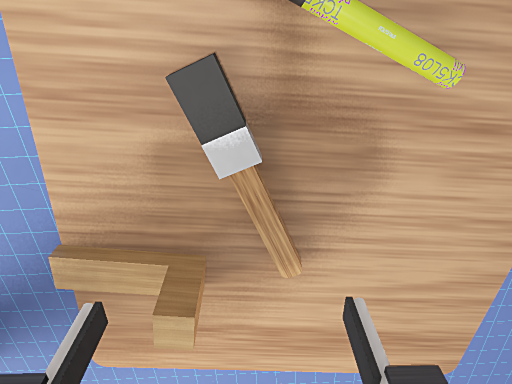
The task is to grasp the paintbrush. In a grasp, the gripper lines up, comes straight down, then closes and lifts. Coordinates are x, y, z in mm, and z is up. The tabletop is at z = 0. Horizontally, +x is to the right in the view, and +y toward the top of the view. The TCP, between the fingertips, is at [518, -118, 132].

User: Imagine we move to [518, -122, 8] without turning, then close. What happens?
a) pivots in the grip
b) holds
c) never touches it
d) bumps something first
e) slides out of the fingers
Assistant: b

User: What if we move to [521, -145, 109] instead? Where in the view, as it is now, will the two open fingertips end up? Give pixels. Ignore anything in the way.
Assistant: [145, 314] and [329, 310]

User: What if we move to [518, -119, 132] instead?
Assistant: [106, 312] and [343, 307]

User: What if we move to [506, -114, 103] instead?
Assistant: [100, 249] and [297, 245]
